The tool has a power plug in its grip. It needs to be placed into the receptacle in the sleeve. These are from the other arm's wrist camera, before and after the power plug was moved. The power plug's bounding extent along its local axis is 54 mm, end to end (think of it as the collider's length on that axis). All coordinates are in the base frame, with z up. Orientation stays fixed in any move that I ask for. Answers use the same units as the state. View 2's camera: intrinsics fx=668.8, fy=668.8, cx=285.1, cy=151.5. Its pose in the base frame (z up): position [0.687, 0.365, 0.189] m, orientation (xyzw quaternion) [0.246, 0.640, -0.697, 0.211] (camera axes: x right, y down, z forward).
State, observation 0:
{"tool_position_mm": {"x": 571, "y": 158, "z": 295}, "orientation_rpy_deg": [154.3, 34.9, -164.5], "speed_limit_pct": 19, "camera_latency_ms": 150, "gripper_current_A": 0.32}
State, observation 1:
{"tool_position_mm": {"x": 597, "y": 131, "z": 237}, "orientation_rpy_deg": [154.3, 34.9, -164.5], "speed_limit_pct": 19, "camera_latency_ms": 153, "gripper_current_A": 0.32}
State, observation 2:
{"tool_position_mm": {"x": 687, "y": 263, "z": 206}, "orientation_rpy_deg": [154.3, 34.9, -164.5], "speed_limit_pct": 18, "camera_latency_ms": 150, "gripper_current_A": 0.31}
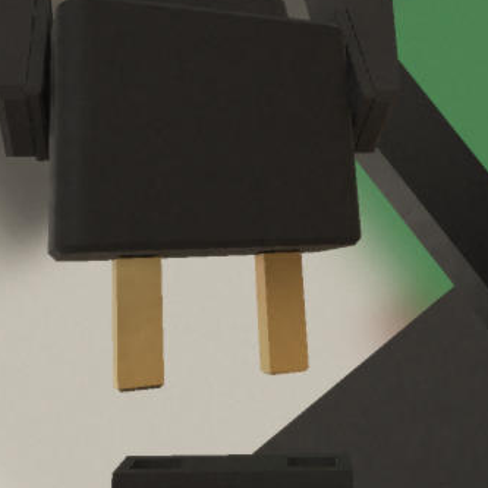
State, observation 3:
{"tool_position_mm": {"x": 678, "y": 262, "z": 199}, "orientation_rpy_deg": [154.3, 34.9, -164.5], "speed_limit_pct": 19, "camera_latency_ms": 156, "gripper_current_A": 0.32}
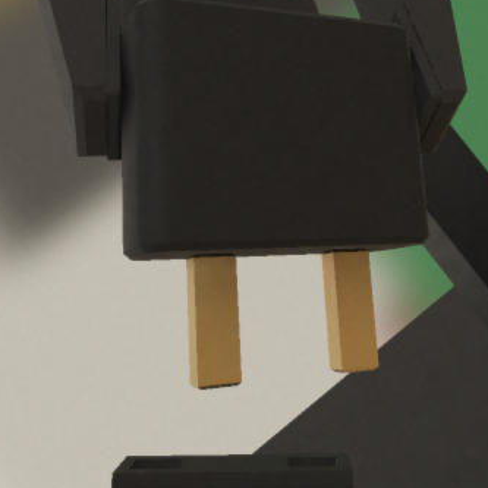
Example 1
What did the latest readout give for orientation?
[154.3, 34.9, -164.5]
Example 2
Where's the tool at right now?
{"x": 678, "y": 262, "z": 199}
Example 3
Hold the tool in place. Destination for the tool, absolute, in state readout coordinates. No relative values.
{"x": 678, "y": 262, "z": 199}
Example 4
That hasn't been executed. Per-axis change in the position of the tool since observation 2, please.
{"x": -9, "y": -1, "z": -7}
